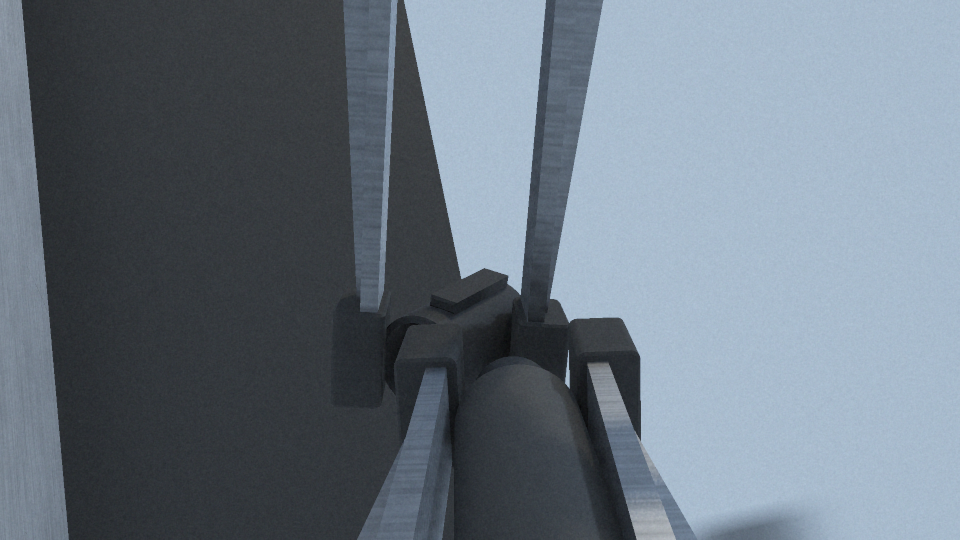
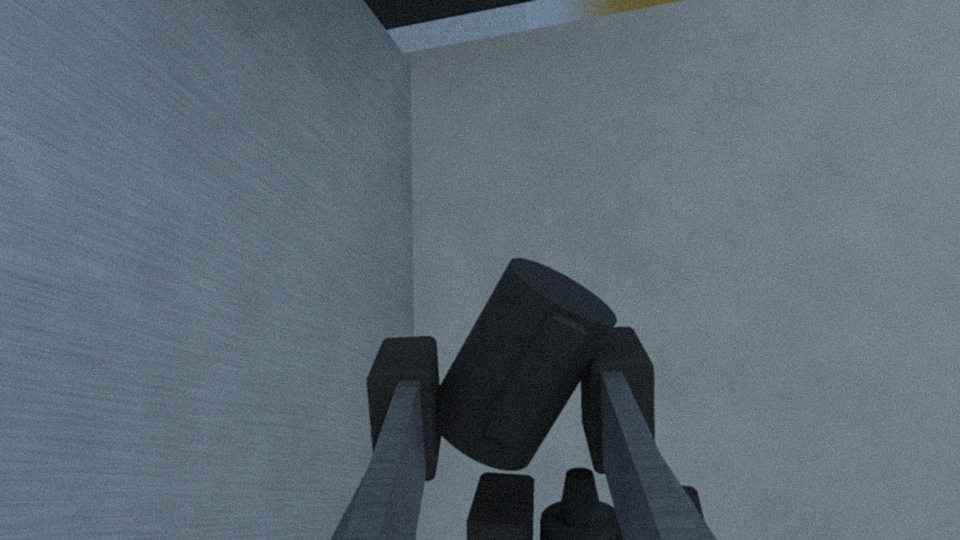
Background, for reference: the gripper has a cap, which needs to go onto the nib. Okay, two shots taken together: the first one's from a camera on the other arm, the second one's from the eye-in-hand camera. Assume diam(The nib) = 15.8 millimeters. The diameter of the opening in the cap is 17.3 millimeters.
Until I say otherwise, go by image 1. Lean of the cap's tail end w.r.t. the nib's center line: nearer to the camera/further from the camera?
Nearer
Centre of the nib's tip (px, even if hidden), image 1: [509, 377]
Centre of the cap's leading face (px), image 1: [419, 365]
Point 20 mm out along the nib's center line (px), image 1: [503, 343]
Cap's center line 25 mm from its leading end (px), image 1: [481, 327]
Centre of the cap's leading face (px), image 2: [479, 433]
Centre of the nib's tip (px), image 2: [579, 473]
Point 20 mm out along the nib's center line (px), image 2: [576, 363]
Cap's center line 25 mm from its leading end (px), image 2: [549, 314]
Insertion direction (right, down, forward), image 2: [0.05, 0.98, 0.21]
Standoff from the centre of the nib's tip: 7.5 mm
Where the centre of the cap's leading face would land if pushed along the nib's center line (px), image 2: [481, 473]
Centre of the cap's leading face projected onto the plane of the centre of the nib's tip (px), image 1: [417, 378]

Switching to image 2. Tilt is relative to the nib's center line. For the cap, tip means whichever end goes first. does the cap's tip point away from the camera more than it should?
yes

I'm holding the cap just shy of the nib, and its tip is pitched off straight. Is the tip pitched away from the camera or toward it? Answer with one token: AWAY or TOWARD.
AWAY

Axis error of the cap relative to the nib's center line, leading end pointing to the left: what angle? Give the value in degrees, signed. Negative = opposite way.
+31

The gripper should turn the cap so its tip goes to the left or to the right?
So the tip goes to the right.
